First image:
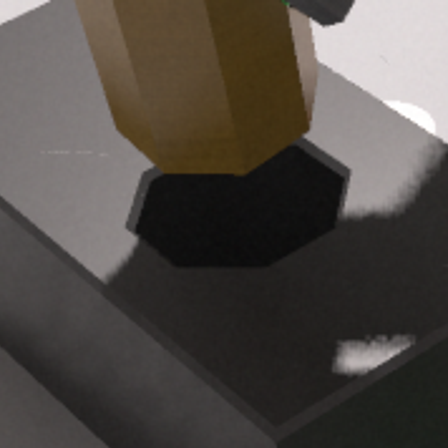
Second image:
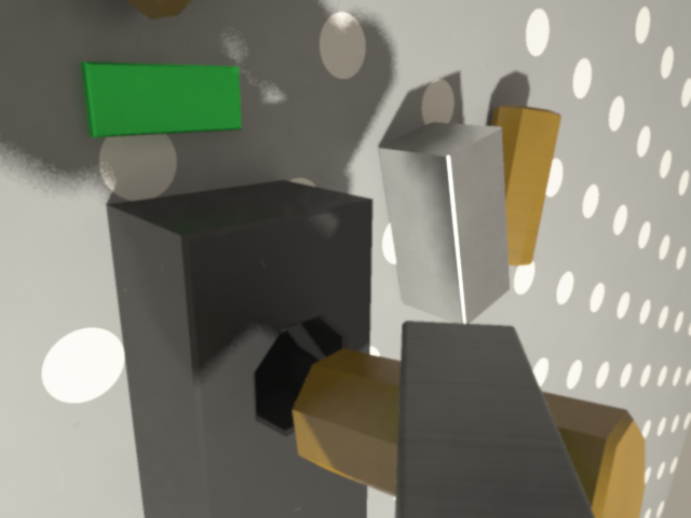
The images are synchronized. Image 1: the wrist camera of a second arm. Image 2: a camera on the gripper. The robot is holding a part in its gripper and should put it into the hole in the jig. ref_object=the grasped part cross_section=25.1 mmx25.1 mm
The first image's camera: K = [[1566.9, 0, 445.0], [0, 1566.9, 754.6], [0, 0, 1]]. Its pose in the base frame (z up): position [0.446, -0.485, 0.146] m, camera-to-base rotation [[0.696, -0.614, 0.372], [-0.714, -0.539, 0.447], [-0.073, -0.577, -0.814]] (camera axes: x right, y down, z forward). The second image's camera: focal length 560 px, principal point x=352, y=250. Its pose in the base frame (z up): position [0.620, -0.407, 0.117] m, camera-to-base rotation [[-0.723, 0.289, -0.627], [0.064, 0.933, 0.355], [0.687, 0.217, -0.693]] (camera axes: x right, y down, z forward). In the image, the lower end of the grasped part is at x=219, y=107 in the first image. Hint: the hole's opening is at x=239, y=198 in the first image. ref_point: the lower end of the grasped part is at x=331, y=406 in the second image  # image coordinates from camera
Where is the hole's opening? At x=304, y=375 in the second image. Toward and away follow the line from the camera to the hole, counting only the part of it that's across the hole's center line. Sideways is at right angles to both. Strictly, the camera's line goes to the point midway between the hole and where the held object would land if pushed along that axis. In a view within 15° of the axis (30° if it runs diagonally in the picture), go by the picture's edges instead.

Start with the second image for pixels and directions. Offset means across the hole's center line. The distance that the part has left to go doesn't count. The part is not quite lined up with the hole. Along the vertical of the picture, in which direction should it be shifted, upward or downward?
Upward
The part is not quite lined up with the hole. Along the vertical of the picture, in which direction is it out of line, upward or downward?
Downward
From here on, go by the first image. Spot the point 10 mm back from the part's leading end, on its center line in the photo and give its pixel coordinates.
x=204, y=43
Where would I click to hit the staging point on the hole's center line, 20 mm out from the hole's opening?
x=209, y=58
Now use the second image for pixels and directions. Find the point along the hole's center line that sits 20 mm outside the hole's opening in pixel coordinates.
x=361, y=409
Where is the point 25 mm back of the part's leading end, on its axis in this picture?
x=422, y=435
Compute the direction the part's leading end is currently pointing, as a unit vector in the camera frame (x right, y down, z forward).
[-0.76, -0.05, 0.65]
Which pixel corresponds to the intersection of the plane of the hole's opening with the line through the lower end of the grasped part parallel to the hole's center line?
x=299, y=387
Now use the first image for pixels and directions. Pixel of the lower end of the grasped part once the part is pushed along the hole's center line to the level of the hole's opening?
x=236, y=185
